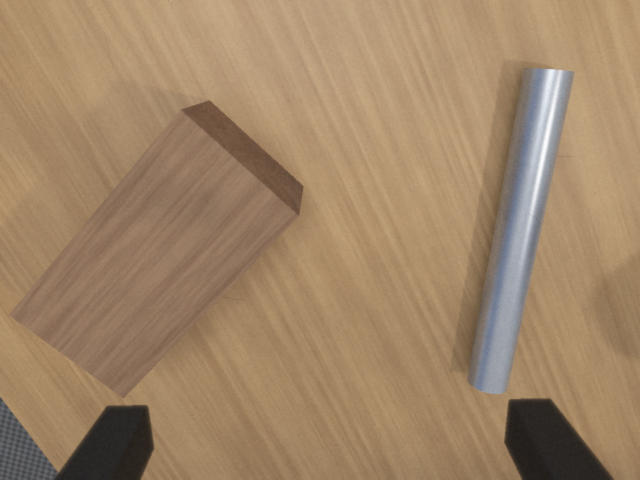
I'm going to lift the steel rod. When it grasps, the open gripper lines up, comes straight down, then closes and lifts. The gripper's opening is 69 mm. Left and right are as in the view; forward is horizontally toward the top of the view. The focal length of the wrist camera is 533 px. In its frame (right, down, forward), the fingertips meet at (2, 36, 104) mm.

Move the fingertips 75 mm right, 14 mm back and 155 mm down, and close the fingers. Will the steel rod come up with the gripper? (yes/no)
yes
